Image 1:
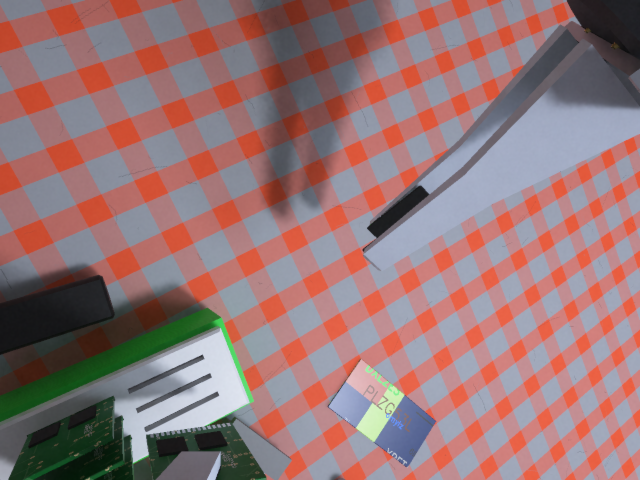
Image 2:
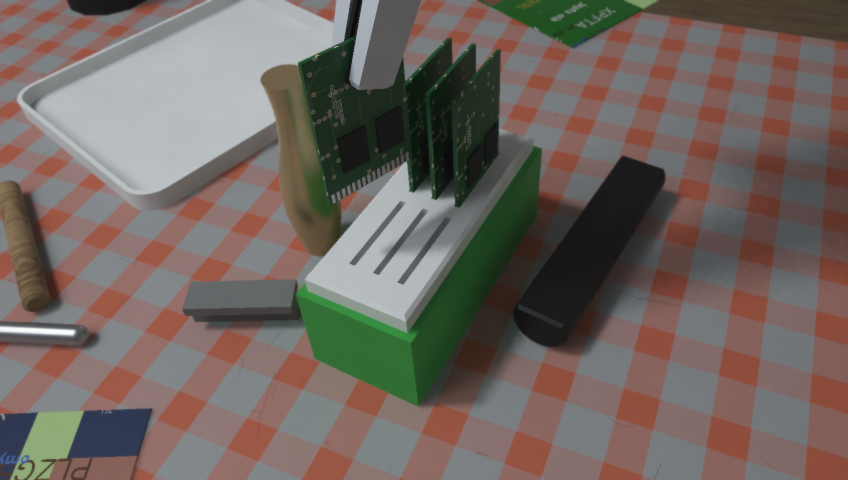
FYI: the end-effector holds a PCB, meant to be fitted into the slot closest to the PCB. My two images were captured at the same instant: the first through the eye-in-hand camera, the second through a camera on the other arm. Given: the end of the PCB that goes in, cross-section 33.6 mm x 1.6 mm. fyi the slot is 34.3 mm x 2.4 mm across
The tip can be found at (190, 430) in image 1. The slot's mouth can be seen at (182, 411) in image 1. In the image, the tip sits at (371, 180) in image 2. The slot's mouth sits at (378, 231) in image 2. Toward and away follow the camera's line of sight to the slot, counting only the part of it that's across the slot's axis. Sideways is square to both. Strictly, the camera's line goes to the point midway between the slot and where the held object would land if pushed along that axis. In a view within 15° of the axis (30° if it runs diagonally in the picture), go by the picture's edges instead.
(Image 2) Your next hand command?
Roll the PCB 21° counterclockwise, as seen from its tail end. Then push it straight in.
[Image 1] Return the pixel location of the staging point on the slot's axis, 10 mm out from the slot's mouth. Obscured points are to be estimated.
(185, 418)
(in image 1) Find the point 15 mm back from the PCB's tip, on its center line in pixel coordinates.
(195, 444)
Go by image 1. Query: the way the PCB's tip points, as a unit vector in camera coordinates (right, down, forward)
[-0.39, -0.01, 0.92]
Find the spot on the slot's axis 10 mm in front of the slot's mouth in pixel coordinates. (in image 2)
(375, 211)
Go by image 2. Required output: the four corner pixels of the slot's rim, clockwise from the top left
(400, 200), (405, 202), (354, 265), (349, 263)
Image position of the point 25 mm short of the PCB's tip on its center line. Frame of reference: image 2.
(362, 118)
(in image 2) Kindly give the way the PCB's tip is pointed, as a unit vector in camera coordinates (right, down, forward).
[0.05, 0.69, 0.72]
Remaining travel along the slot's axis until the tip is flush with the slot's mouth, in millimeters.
24 mm
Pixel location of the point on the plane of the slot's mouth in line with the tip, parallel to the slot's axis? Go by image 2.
(378, 231)
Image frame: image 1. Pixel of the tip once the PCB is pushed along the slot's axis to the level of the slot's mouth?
(182, 411)
